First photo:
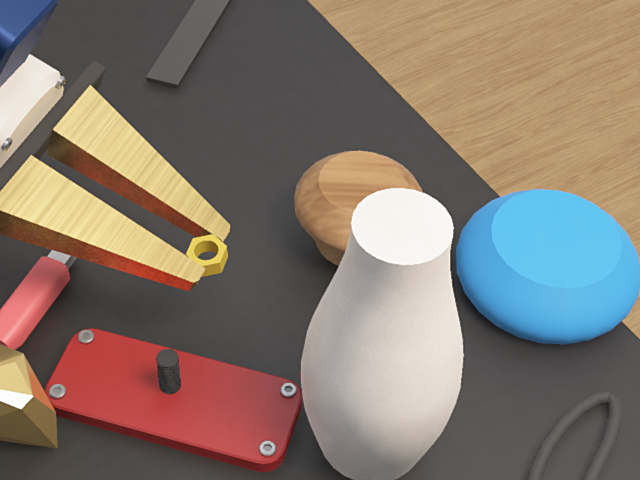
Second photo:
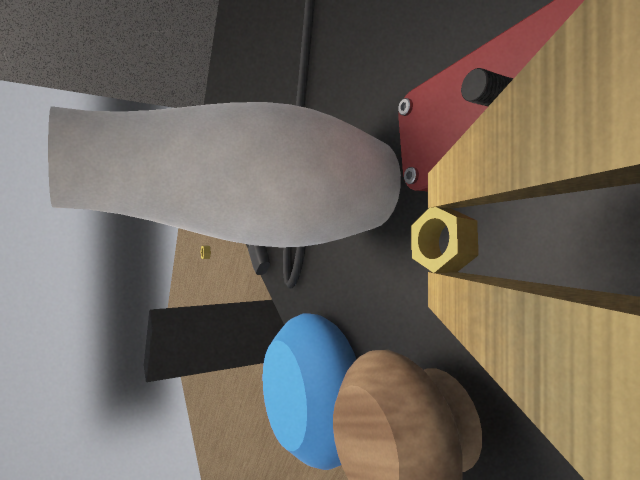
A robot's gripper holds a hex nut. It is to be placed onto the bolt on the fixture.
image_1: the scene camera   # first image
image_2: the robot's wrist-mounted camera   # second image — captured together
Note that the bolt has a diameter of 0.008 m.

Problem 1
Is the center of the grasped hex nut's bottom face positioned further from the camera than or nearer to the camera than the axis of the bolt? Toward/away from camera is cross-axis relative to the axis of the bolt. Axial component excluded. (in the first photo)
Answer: further
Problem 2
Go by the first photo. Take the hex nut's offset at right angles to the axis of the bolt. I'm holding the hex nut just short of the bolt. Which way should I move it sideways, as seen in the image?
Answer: Left.
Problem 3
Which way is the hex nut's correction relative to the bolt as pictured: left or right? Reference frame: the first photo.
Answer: Left
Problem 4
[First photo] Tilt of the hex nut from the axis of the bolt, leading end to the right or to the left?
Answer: right
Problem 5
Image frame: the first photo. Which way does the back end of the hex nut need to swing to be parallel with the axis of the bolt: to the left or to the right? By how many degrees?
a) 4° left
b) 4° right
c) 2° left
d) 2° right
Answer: b
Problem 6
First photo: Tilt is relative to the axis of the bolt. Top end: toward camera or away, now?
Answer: toward
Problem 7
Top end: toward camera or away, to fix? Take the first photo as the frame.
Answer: away
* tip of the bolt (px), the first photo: [167, 357]
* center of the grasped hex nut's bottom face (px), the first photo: [208, 261]
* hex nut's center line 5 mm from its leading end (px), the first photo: [206, 253]
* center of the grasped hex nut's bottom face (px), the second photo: [454, 241]
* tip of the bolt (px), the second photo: [473, 84]
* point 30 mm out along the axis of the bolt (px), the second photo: [374, 56]
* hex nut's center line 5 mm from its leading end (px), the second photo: [438, 239]
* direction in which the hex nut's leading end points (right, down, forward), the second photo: [0.85, 0.09, 0.52]
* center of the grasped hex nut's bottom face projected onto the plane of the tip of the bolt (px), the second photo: [482, 241]
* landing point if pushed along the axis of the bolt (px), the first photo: [208, 277]
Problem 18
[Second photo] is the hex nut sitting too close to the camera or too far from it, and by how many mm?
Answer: too close to the camera, 13 mm
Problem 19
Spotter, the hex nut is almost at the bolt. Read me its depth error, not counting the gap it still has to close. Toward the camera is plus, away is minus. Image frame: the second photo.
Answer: +13 mm
